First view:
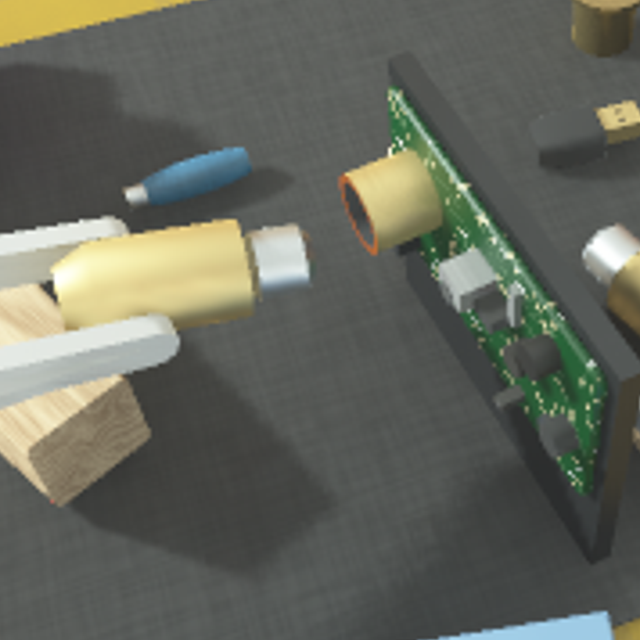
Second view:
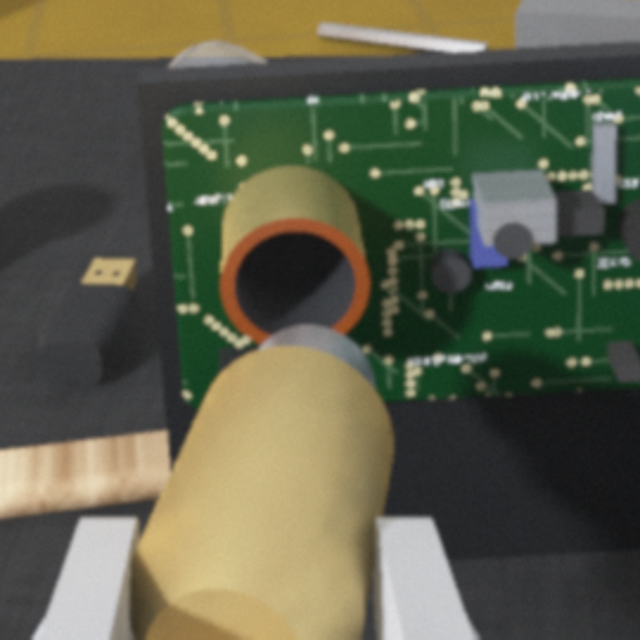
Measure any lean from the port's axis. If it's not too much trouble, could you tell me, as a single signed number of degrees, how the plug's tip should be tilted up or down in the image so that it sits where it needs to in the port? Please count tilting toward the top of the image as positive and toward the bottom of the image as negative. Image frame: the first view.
+13°

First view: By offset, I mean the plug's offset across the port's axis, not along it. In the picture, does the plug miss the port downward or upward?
It misses downward in the picture.

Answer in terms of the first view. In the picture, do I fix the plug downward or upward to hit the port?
Fix it upward in the picture.

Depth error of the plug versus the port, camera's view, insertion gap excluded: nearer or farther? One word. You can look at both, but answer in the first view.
farther

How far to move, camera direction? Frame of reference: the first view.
3 mm toward the camera.

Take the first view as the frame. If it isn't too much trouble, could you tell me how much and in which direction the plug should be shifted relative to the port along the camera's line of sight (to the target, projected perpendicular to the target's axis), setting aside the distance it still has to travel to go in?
3 mm toward the camera

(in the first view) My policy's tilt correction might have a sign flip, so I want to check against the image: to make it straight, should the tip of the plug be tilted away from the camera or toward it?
The tip should be tilted away from the camera.
